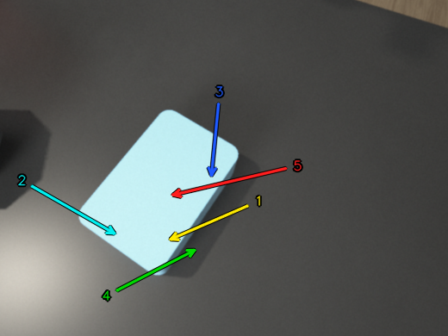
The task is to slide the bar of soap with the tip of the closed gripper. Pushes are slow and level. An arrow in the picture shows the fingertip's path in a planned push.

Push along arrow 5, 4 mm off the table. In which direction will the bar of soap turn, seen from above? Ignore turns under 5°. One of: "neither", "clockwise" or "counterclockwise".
counterclockwise
